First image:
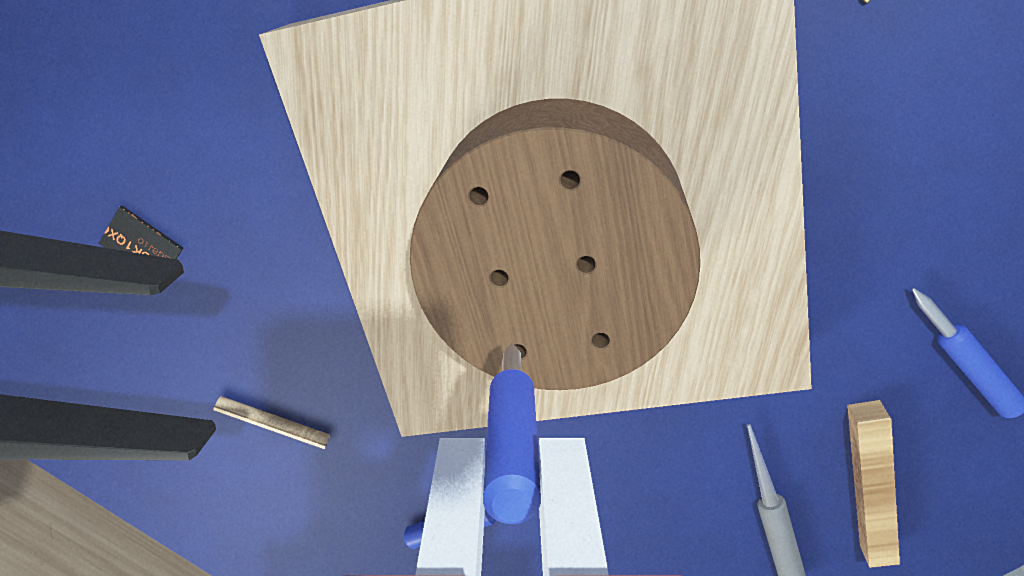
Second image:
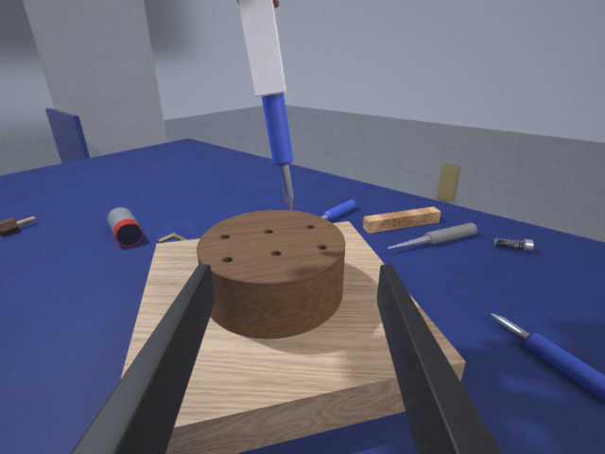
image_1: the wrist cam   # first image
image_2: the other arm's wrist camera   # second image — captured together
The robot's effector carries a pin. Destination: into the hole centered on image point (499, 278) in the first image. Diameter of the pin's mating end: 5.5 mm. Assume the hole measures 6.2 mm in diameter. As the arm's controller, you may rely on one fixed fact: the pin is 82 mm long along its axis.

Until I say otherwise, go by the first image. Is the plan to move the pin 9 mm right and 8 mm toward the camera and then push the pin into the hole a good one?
No. That move goes the wrong way. Tilt the pin's back end 4 degrees left and 9 degrees away from the camera, pivoting on its leading end. Shift the pin 9 mm left and 8 mm toward the camera. Then push it straight in.
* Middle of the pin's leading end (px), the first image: (512, 344)
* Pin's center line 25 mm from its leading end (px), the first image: (512, 380)
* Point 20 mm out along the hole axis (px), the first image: (492, 306)
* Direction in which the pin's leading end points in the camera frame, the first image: [0.00, -0.33, 0.94]
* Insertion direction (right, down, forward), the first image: [0.10, -0.46, 0.88]
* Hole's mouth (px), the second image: (276, 253)
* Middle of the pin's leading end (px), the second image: (291, 209)
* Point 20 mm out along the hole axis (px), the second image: (274, 224)
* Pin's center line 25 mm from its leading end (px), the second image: (284, 169)
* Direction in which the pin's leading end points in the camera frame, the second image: [0.14, 0.93, 0.33]
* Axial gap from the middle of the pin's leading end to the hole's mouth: 26 mm
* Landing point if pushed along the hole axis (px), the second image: (291, 247)
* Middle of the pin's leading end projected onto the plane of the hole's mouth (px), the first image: (519, 304)
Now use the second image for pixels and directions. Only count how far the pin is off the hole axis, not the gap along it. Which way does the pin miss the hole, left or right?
right
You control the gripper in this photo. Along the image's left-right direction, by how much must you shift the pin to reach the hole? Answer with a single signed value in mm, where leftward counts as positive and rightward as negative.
+10 mm
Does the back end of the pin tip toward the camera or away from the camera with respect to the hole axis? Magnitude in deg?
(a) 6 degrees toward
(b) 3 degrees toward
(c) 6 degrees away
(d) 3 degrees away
c
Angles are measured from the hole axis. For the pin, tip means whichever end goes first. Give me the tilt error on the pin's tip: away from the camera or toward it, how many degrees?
Toward the camera, 6°
